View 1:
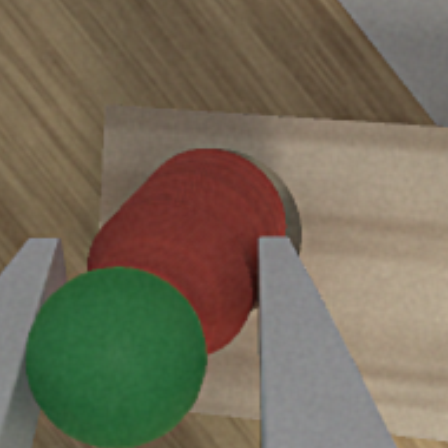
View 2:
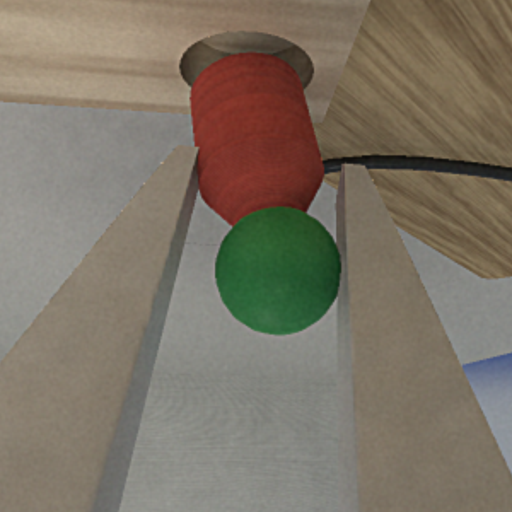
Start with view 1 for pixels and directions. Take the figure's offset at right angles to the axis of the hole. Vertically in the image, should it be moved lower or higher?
Lower
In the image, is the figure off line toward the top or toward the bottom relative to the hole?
Toward the top
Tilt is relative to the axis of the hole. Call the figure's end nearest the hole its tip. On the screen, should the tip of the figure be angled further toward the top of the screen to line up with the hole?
No
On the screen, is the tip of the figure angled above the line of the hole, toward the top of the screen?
Yes
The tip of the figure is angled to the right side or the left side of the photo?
It is angled to the right side.
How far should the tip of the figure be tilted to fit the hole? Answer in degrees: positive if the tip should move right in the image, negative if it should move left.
-8°
